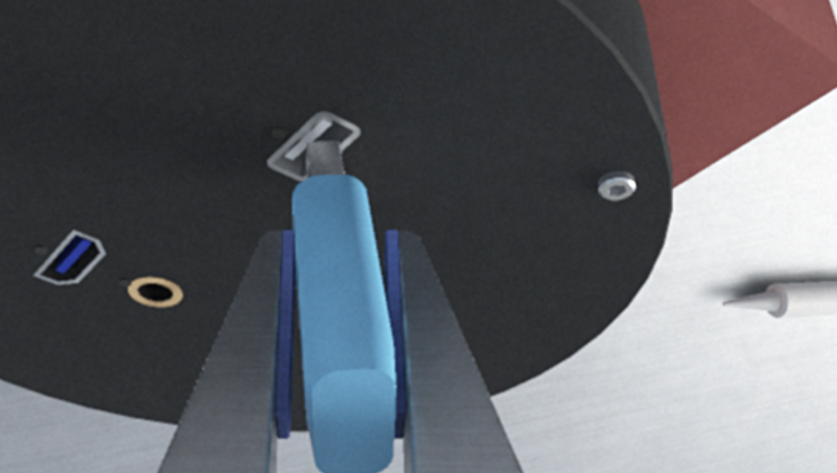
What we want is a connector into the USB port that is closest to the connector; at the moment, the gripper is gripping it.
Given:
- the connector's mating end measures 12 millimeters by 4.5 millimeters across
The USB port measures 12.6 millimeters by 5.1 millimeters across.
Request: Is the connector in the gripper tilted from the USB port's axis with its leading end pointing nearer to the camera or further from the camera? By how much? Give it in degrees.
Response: Further, 18°
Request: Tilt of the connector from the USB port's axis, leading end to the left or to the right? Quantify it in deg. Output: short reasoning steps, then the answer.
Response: Leading end at (323, 177)
30 mm back along its center line: (341, 324)
If it were straight, that would be at (309, 371)
The difference has a component of 27.4 px to the right
At about 8.49 px/mm, that's 27.4 / 8.49 = 3.2 mm
Its back end leans asin(3.2 / 30) = 6° that way, so its leading end points to the left
Answer: Left, 6°
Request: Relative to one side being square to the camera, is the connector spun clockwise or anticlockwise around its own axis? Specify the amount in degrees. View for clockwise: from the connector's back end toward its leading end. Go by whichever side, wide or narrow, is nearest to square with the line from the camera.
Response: Clockwise, 5°
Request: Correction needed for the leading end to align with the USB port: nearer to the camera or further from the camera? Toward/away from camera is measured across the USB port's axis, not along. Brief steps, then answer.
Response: Leading end at (323, 177), USB port at (312, 147)
Gap along the axis ≈ 2.1 mm
Pushed straight in, it lands at (324, 165)
Its miss has a component of 17.3 px further from the camera
Scale that way ≈ 4.65 px/mm
Offset = 17.3 / 4.65 = 3.7 mm
Answer: Nearer
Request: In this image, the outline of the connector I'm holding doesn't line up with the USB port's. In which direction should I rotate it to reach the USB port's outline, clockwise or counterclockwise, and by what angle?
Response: Clockwise, 35°.
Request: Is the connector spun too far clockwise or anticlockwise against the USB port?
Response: anticlockwise
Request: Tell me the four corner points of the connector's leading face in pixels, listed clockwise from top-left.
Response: (305, 141), (339, 139), (339, 211), (308, 213)
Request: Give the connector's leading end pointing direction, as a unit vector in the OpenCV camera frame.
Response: [-0.08, -0.60, 0.80]
